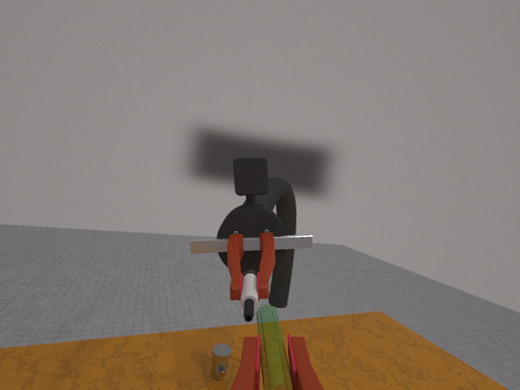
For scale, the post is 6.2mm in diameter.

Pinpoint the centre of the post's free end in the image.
[248, 318]
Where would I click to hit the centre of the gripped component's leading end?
[266, 313]
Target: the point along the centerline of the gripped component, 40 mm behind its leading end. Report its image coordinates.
[277, 384]
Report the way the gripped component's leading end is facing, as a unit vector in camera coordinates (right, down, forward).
[-0.08, -0.20, 0.98]
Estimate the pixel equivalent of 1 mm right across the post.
1.8
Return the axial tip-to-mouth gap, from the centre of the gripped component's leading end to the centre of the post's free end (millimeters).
3.5 mm
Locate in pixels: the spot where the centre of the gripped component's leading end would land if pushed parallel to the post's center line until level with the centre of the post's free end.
[266, 309]
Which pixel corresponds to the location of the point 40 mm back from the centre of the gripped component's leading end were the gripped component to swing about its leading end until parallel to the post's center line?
[271, 376]
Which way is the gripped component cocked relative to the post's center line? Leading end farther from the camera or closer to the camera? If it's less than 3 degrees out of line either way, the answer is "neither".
closer
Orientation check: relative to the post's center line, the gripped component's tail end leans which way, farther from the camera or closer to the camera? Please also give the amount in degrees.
farther, 5 degrees
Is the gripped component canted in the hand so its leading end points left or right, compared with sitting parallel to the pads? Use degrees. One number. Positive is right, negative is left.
-6
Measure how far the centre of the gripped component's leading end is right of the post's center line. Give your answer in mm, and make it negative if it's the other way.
+10.1
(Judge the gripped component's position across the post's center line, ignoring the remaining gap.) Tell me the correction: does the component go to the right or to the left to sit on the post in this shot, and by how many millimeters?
To the left, 10.1 millimeters
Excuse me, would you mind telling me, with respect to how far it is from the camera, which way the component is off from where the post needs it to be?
Too near the camera
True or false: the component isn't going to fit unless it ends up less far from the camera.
False
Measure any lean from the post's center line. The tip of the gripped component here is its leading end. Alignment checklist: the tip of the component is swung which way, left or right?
left
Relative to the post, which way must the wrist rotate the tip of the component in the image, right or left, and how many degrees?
Right, 3 degrees
